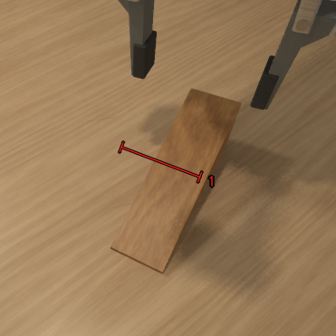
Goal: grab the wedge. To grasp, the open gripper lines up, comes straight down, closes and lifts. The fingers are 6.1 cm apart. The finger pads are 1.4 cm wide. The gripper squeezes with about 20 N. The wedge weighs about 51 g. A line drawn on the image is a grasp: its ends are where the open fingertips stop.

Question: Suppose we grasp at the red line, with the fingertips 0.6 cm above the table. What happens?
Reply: A finger hits the wedge on the way in.
